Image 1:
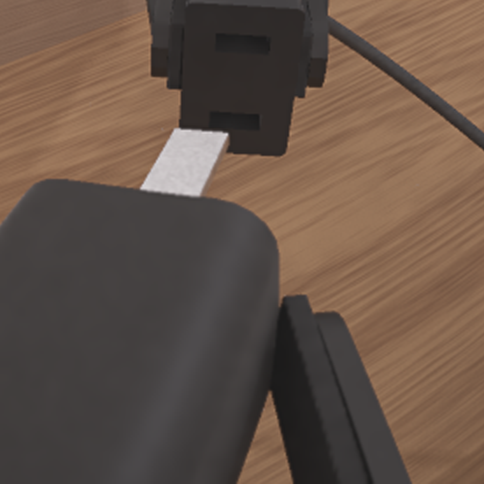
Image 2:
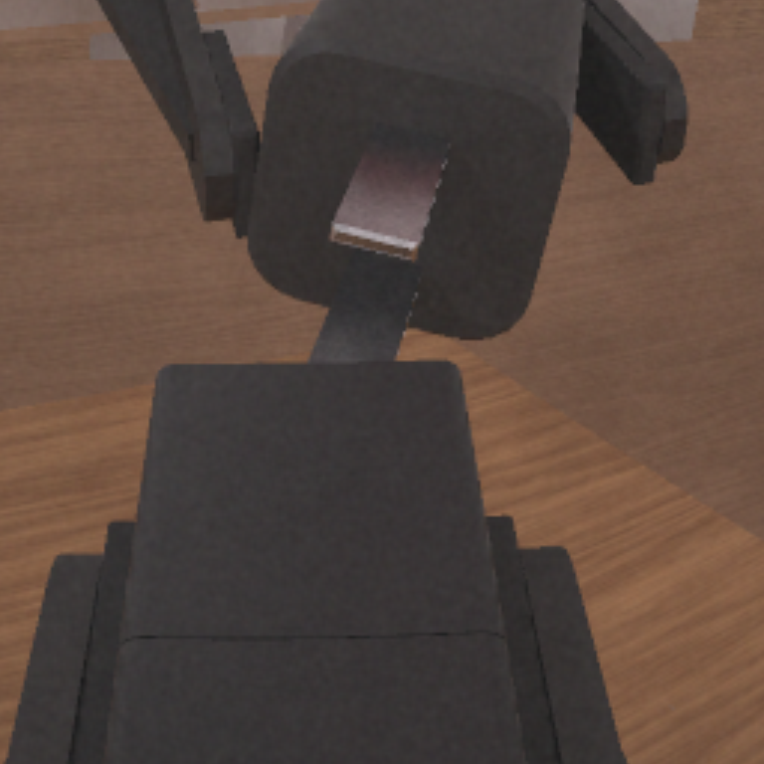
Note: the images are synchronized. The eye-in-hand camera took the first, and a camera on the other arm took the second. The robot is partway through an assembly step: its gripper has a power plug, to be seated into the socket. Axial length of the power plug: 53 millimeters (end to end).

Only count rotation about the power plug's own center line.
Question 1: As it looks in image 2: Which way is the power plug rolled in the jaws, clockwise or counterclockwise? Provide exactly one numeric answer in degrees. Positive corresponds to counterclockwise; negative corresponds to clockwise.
-10
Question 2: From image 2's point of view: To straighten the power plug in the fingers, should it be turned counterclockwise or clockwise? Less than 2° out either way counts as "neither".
counterclockwise
